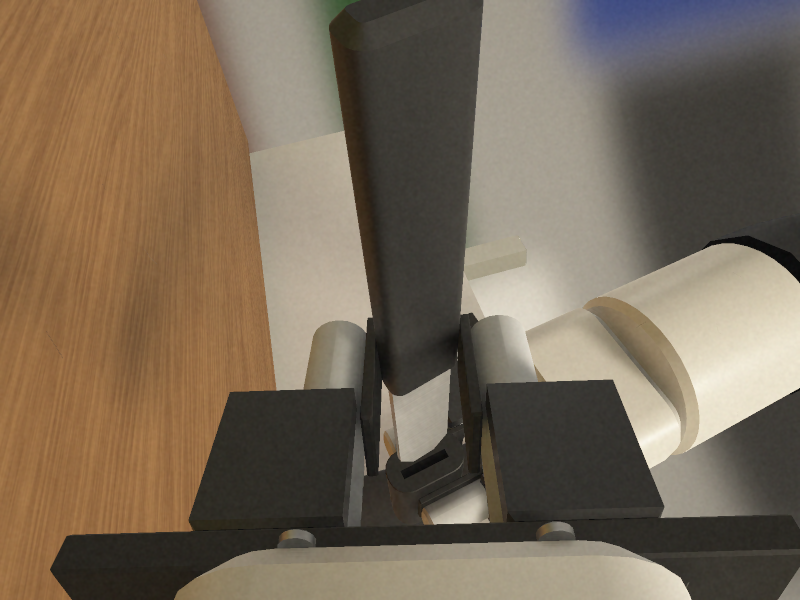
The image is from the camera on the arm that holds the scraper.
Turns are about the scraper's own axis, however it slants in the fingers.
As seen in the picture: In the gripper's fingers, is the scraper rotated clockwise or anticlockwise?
anticlockwise
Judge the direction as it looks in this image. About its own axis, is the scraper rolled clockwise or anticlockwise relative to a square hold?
anticlockwise
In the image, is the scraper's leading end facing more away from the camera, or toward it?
away
